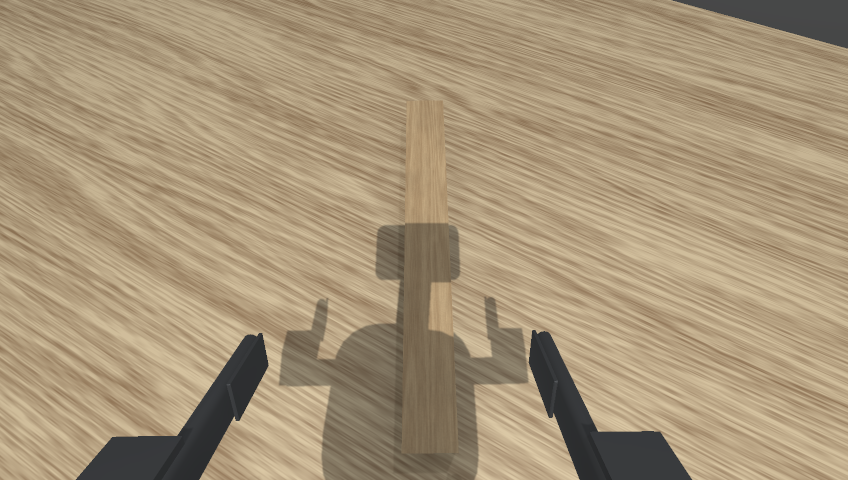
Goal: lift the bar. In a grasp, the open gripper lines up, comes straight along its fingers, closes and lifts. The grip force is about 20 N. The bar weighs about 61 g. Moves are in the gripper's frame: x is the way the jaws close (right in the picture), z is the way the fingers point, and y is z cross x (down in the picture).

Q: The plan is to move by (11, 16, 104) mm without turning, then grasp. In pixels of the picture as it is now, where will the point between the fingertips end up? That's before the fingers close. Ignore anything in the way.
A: (428, 254)

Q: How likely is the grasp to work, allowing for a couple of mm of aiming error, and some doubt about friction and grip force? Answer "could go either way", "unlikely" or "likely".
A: likely
